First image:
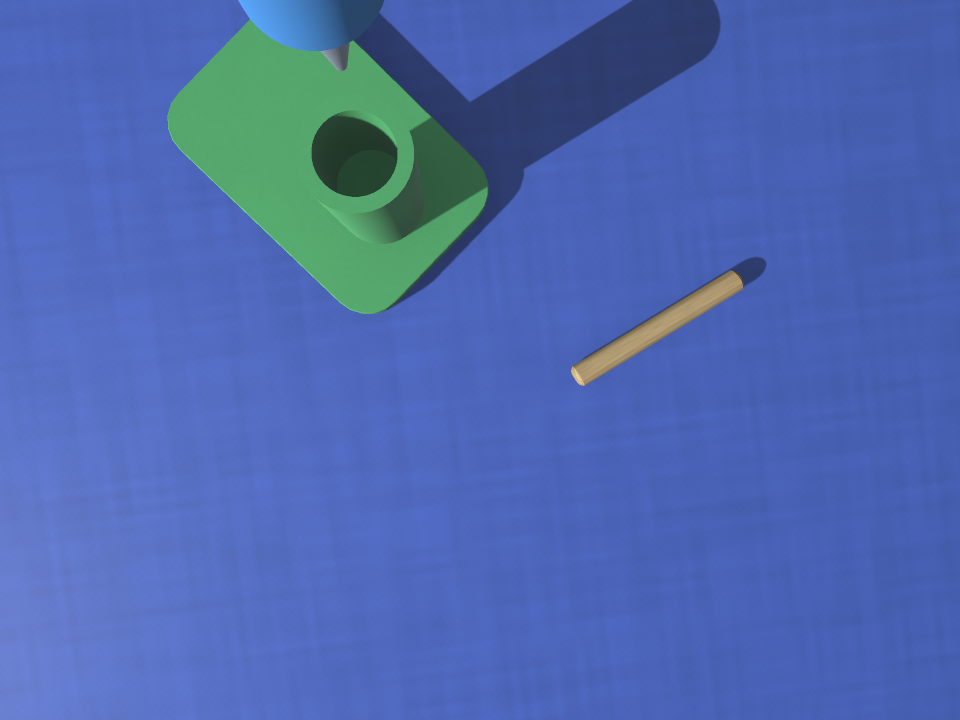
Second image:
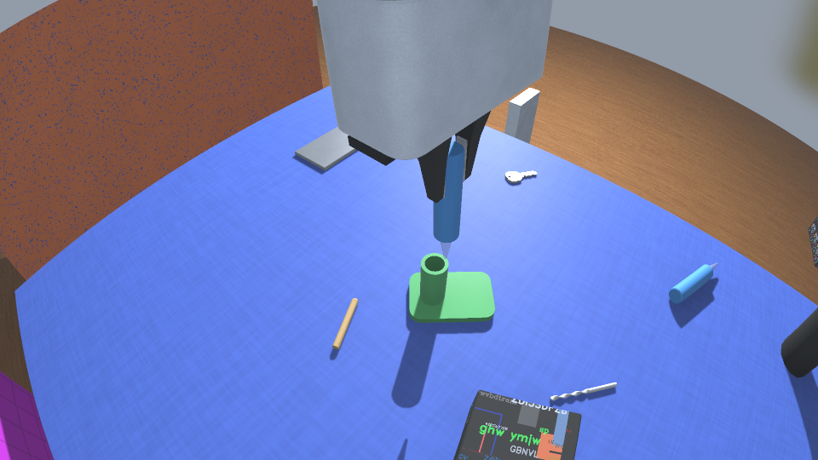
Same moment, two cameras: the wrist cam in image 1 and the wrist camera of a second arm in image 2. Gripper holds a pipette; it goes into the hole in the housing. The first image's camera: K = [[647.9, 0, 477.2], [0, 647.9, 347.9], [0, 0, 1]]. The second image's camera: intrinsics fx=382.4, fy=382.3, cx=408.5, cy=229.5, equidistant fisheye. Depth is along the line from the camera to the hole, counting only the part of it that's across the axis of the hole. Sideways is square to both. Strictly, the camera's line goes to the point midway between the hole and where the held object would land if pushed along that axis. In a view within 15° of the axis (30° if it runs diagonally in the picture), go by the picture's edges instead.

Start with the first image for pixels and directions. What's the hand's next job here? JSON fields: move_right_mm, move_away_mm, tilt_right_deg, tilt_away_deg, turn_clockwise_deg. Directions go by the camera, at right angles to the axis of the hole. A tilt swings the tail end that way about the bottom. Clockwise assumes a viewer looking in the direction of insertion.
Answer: {"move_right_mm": -4.5, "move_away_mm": -8.8, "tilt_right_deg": -2, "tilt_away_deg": 2, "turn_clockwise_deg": 0}
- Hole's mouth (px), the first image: (354, 153)
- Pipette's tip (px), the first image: (340, 64)
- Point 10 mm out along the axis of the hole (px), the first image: (345, 137)
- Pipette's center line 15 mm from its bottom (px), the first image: (326, 21)
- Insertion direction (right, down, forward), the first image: [-0.04, -0.03, 1.00]
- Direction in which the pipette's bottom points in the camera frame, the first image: [-0.08, -0.05, 1.00]
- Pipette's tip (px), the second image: (445, 258)
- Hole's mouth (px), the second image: (434, 263)
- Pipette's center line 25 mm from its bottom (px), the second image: (446, 235)
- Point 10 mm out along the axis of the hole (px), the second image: (435, 255)
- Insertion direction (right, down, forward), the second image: [0.00, 0.70, 0.72]
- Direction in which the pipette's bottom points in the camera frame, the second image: [0.05, 0.68, 0.73]
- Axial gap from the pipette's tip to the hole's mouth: 15.3 mm
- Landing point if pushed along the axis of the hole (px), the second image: (443, 270)
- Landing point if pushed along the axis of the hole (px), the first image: (355, 98)
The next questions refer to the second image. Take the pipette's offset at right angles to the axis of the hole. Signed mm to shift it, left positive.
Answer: 7.6 mm
